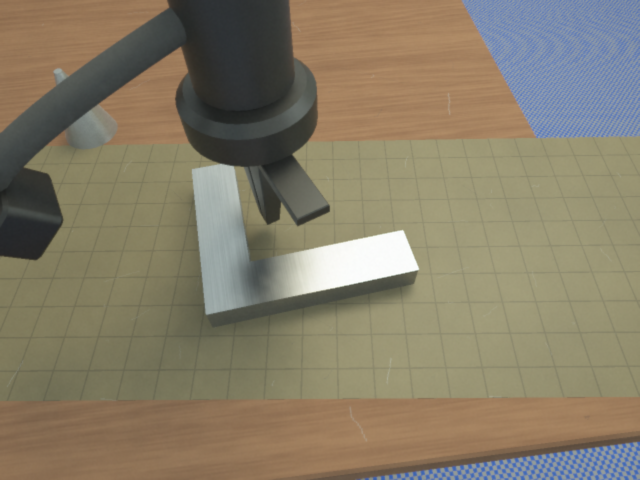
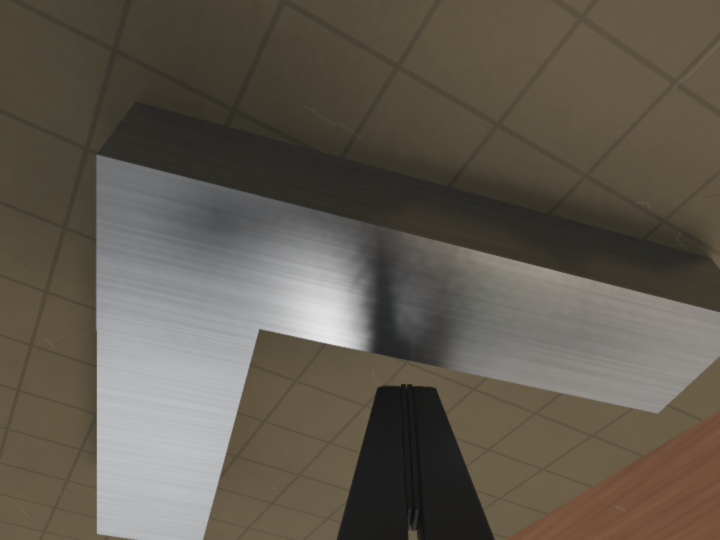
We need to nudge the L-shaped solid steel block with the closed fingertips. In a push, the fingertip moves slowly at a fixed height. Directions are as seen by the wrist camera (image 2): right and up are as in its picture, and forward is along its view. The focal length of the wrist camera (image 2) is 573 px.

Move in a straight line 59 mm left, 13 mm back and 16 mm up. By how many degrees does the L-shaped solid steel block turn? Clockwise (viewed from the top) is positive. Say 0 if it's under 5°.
0
